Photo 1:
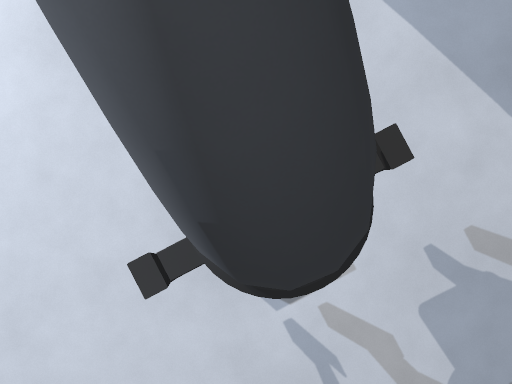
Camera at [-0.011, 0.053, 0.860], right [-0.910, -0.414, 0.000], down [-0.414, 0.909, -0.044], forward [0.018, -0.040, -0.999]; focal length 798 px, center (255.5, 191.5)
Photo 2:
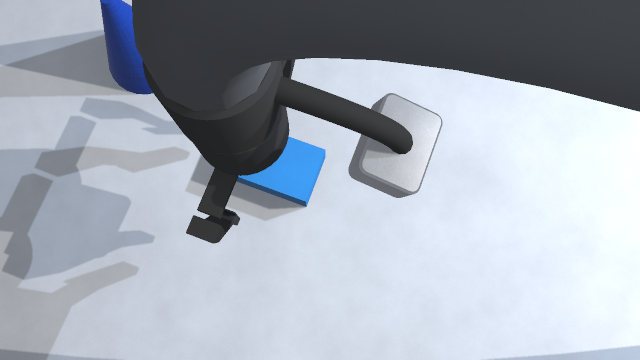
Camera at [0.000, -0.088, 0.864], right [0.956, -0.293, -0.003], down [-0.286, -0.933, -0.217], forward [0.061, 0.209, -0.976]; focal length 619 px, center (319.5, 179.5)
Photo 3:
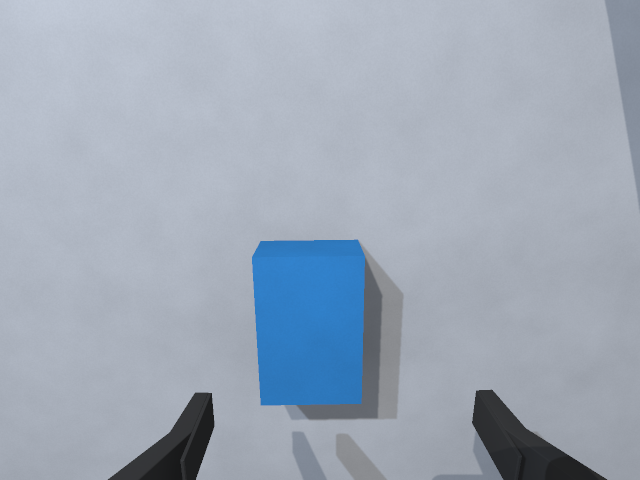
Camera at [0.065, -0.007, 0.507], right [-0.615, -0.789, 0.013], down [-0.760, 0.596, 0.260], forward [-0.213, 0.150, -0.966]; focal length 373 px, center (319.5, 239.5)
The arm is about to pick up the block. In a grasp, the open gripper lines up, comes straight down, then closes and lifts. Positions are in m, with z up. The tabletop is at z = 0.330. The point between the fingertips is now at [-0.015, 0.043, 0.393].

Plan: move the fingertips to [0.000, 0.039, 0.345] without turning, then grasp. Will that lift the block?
Yes.

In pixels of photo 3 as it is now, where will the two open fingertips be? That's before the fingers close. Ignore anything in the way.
[226, 314] and [423, 312]

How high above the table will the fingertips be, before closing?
0.015 m

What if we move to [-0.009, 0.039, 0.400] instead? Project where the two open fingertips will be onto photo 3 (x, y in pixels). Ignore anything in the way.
[205, 408] and [483, 405]

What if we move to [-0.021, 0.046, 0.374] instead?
[229, 390] and [456, 388]

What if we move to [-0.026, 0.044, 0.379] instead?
[238, 404] and [471, 402]
